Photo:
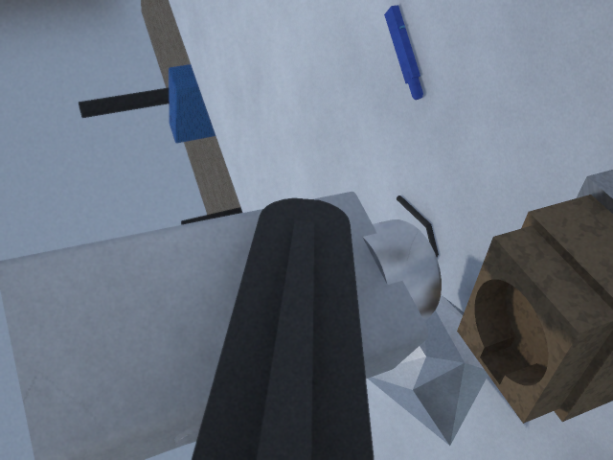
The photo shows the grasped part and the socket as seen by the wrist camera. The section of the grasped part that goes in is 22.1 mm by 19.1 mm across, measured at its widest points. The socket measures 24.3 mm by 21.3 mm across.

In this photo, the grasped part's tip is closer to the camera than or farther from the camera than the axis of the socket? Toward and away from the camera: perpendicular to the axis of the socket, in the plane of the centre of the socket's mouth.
Closer

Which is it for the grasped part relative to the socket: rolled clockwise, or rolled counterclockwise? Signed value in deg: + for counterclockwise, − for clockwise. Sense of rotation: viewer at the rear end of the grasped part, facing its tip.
-16

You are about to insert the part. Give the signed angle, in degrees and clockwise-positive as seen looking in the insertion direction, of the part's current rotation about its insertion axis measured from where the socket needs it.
+16°

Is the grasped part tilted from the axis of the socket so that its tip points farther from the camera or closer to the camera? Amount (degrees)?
Farther, 8 deg

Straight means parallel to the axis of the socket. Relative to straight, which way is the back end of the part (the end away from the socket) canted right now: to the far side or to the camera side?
Camera side

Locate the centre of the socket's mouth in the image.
(508, 332)

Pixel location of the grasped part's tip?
(408, 269)

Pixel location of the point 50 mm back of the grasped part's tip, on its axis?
(131, 347)

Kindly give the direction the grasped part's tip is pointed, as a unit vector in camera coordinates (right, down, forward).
[0.88, -0.19, 0.44]

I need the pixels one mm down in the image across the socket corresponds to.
5.3

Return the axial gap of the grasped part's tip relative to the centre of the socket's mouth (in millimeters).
19.2 mm

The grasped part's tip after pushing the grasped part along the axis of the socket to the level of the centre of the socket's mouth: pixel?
(495, 244)
